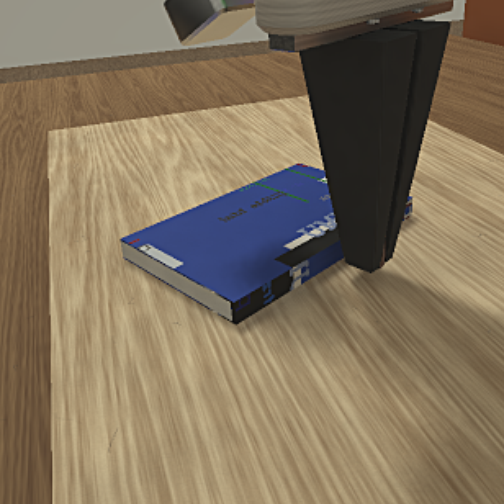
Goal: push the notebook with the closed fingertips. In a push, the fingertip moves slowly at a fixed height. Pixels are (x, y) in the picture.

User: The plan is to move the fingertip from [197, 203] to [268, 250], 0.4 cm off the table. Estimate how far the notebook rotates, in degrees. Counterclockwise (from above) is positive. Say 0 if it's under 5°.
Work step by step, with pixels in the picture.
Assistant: In the picture, it goes mostly right.
The center of mass is at [274, 226].
The push's line passes below the center of mass.
Pushing right, below the center of mass, turns it counterclockwise.
Answer: 19
